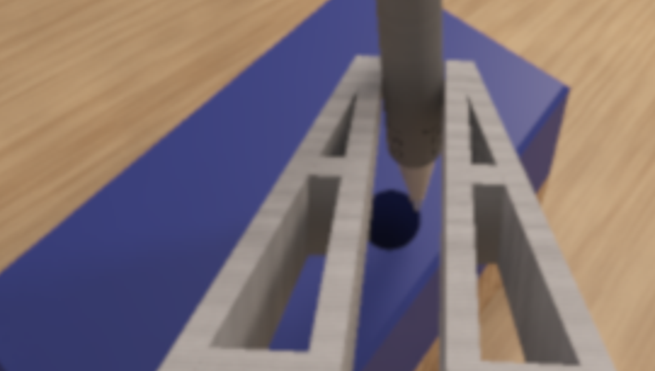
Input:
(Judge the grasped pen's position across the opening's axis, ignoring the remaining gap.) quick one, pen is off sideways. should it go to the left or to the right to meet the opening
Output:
to the left
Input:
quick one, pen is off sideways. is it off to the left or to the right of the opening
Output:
to the right
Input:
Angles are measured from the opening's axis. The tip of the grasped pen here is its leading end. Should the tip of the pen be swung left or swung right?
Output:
It should be swung left.
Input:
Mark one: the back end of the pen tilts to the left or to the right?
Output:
left
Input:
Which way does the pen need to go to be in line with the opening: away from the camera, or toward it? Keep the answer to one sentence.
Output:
It needs to go toward the camera.
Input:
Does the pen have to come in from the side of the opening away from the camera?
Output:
Yes
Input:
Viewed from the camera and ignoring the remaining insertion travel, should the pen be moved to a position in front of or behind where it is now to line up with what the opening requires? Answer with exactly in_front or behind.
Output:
in_front
